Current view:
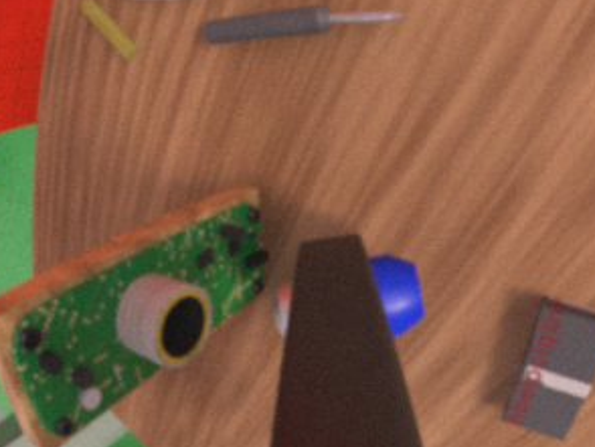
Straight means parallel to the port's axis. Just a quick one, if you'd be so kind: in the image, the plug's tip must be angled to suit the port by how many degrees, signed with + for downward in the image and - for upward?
-26.5°
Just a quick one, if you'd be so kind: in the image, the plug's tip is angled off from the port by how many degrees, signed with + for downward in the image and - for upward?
+26.5°
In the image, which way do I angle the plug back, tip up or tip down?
Tip up
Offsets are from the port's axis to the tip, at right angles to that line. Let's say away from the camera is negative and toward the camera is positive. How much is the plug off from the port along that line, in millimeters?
-18 mm
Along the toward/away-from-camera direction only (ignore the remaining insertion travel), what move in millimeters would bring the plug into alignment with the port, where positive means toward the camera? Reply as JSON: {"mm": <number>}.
{"mm": 18}
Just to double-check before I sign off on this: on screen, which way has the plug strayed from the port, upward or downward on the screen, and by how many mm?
Upward, 12 mm
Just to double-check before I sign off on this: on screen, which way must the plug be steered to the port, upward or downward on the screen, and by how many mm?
Downward, 12 mm
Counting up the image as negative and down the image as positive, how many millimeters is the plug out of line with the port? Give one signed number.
-12 mm
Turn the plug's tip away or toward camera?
away
